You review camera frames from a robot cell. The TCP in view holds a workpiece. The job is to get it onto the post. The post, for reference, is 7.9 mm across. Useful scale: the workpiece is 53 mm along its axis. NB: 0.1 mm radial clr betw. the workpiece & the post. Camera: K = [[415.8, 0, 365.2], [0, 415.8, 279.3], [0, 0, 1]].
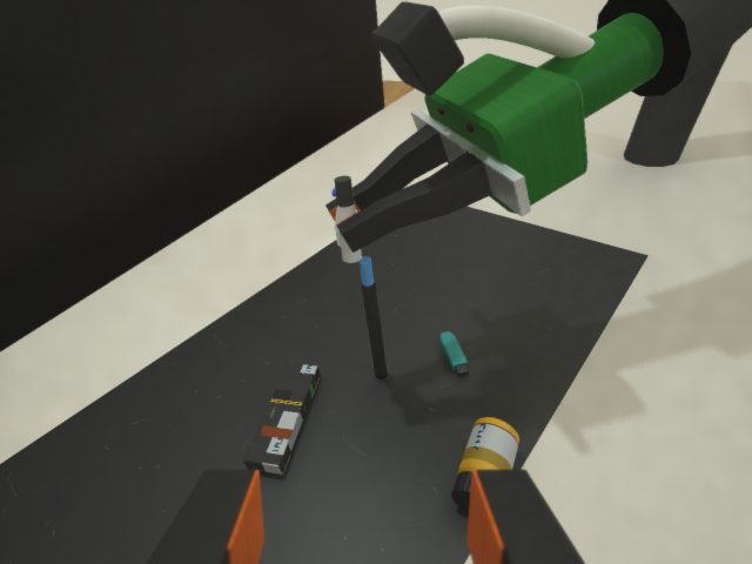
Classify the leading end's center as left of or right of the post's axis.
Left
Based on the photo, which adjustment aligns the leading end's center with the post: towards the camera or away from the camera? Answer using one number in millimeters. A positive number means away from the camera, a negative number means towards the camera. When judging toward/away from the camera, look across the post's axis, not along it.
-2.2
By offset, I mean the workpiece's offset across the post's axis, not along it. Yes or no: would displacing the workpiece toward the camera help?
Yes
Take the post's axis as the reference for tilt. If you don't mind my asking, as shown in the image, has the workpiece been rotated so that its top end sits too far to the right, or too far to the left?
Its top end sits 2° too far to the right.
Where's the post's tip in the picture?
[364, 259]
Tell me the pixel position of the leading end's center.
[352, 258]
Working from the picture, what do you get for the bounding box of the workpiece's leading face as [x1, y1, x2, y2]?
[342, 253, 361, 263]
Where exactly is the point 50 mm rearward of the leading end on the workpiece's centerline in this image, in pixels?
[343, 183]
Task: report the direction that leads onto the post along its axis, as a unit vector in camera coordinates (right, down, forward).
[0.11, 0.78, 0.61]
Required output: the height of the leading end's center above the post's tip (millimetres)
0.9 mm
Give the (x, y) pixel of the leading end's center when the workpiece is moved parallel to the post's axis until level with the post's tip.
[352, 259]
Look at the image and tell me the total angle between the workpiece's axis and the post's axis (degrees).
4°
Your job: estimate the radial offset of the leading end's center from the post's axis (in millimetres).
8.2 mm
